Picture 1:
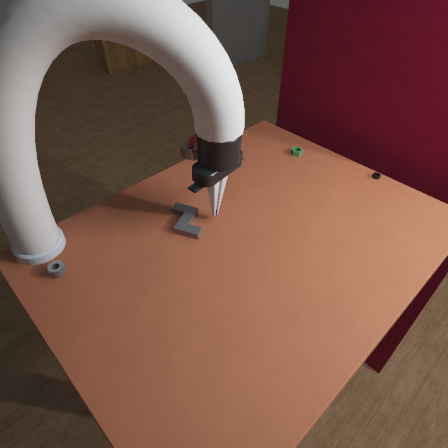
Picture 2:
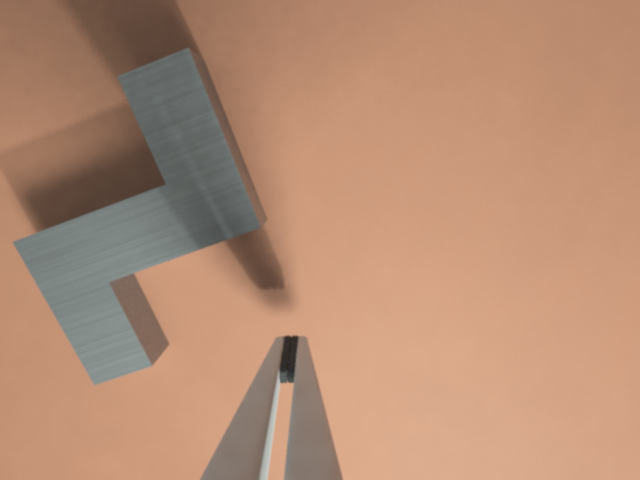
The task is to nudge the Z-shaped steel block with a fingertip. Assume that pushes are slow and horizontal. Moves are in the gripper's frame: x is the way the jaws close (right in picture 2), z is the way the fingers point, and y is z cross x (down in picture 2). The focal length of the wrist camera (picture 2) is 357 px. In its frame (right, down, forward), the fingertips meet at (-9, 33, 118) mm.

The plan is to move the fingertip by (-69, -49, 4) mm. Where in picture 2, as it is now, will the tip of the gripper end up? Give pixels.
(53, 195)

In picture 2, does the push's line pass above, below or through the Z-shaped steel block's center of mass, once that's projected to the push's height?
Below it

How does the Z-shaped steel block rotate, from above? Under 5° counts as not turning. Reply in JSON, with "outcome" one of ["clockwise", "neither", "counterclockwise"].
{"outcome": "clockwise"}

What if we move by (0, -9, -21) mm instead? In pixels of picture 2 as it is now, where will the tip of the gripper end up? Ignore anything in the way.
(285, 357)
